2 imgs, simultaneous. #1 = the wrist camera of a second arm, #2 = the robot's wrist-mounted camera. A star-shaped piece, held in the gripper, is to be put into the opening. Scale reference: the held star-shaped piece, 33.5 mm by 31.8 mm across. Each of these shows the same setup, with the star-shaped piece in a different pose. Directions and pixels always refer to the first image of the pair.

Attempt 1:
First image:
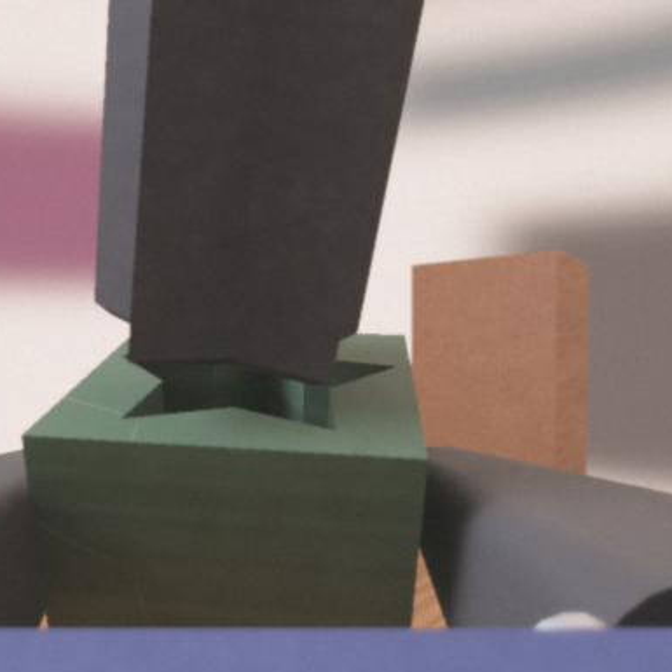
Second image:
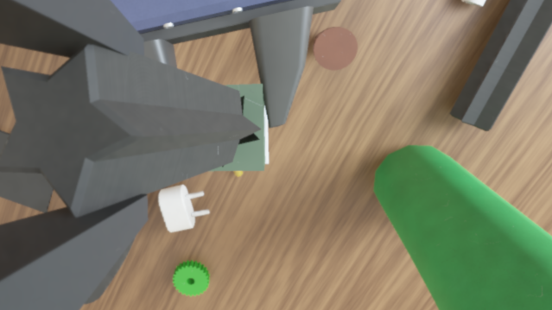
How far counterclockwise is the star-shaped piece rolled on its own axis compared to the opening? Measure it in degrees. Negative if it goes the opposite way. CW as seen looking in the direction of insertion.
11
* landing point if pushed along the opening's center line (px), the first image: [228, 378]

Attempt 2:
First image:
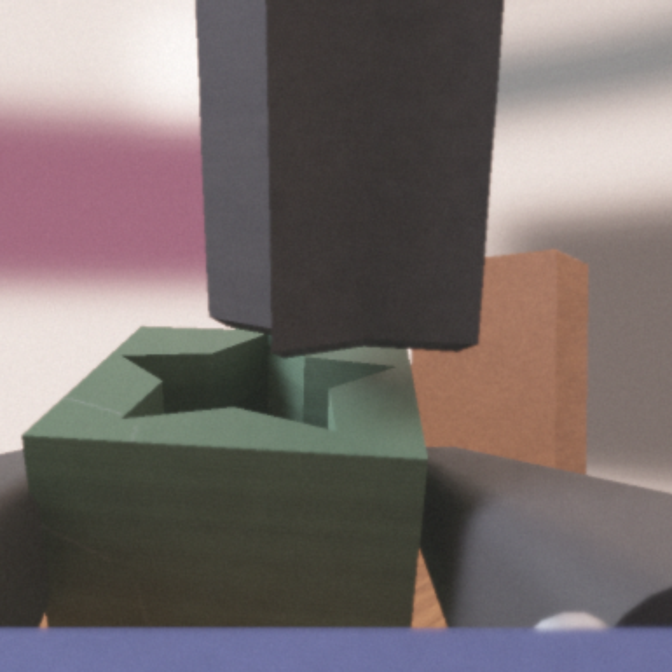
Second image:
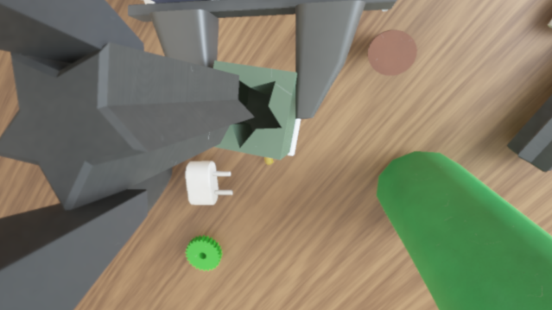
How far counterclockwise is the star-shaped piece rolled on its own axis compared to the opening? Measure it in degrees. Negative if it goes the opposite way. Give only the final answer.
11
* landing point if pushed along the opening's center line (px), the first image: [347, 377]

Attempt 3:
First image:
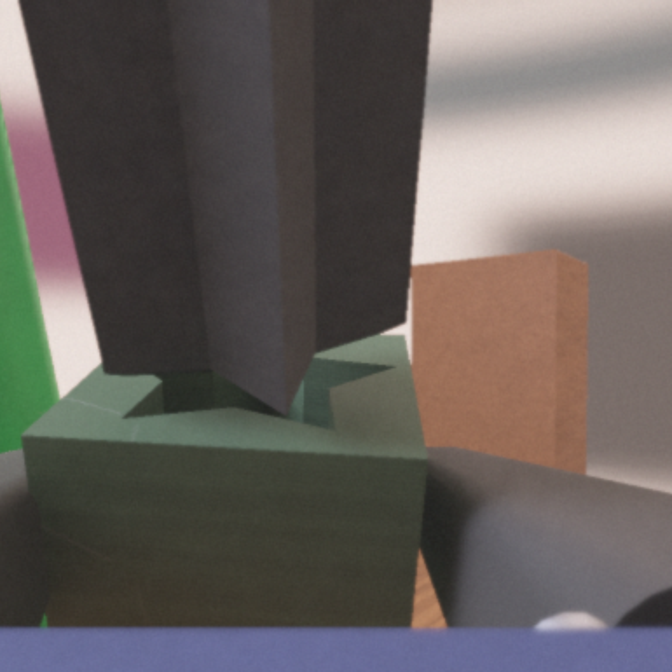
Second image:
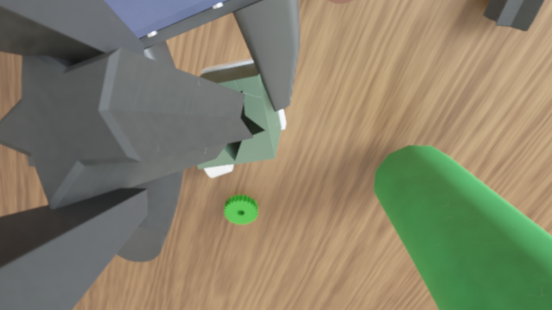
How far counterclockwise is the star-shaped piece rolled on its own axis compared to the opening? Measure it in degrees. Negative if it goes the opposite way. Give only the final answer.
-16
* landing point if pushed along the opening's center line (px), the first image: [250, 385]

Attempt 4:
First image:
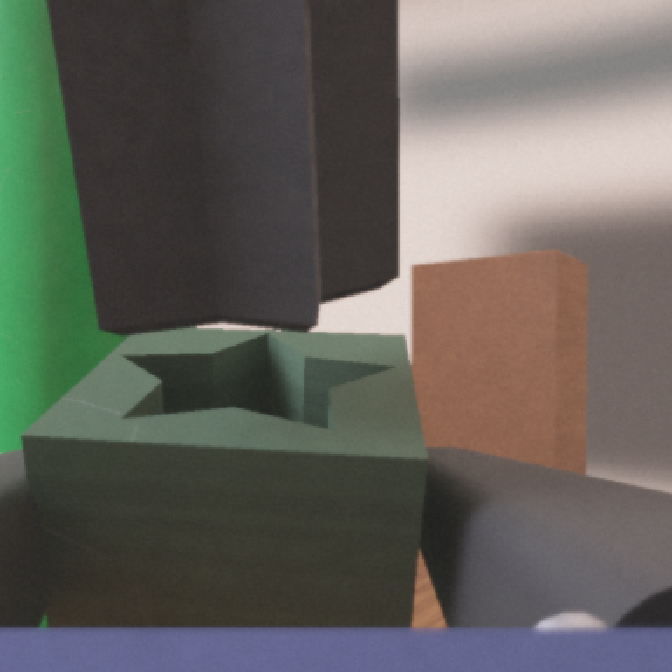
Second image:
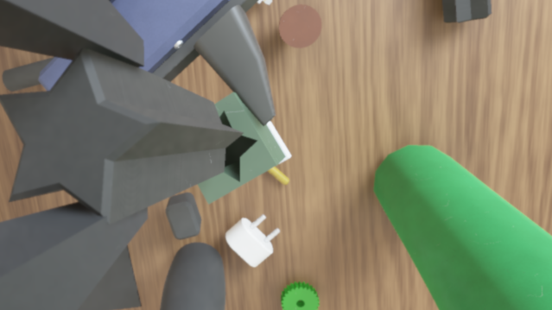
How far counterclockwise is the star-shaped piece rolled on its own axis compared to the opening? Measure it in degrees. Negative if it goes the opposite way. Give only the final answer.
-4
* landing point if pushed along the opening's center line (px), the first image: [242, 394]

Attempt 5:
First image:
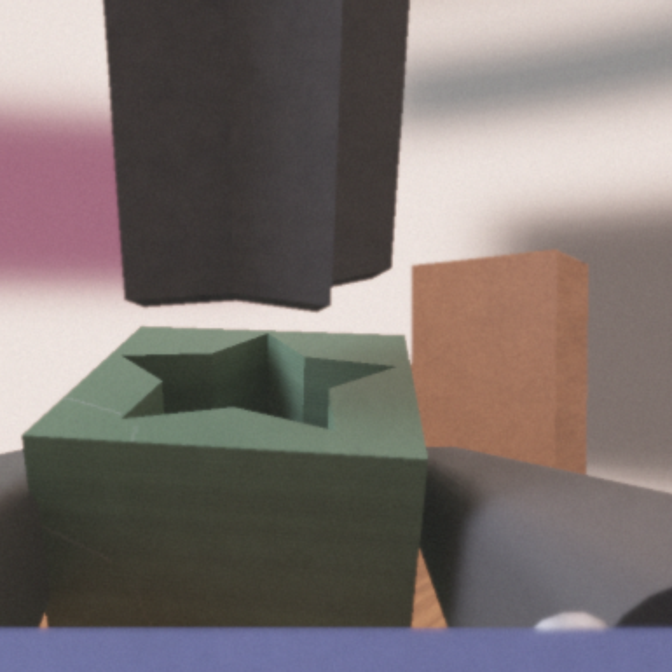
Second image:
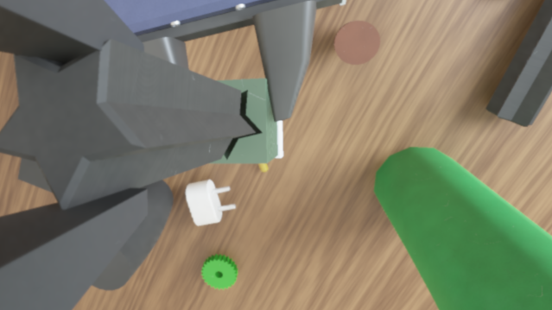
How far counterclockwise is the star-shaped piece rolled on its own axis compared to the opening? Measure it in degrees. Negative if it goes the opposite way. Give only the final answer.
0
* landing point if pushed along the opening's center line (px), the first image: [248, 375]

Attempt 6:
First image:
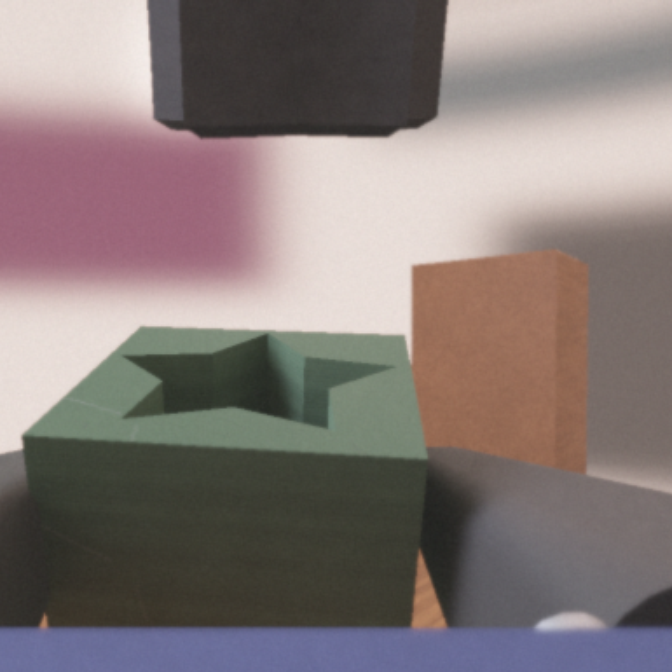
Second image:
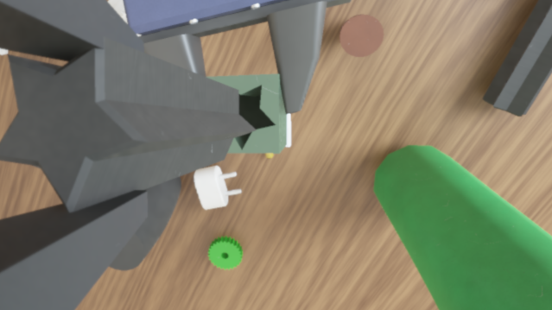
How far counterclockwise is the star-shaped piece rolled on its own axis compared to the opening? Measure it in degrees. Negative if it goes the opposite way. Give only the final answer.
6
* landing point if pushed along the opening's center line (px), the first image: [289, 368]
